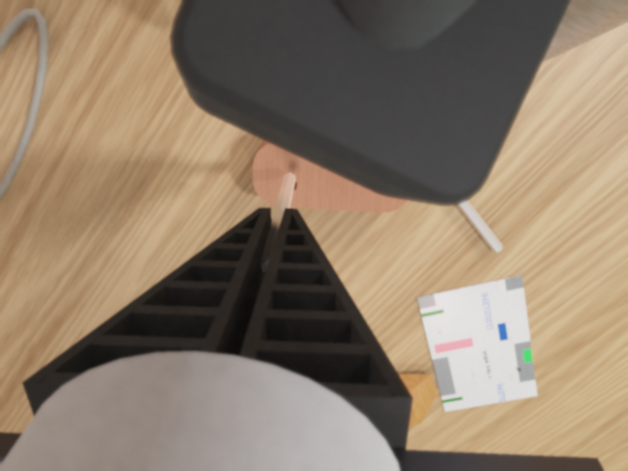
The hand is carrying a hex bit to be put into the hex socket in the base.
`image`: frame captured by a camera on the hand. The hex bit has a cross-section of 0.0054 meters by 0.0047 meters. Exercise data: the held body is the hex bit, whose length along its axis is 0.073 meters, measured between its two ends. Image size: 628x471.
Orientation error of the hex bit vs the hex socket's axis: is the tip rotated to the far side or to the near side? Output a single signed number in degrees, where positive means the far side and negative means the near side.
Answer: 0
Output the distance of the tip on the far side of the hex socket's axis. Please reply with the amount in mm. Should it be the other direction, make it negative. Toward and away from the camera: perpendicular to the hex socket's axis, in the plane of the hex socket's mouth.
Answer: -6
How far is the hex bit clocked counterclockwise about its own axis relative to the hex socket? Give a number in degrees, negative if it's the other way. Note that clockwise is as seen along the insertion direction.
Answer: 2
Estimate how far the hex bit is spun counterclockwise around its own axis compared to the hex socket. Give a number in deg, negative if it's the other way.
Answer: 2
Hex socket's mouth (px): [290, 185]
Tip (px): [289, 177]
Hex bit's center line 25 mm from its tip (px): [284, 201]
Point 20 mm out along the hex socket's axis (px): [286, 204]
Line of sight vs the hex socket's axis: 22°
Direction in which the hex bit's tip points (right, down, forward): [0.04, -0.46, 0.89]
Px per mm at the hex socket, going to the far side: 2.1
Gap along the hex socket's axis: 7 mm
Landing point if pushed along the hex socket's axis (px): [291, 172]
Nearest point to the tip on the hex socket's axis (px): [289, 192]
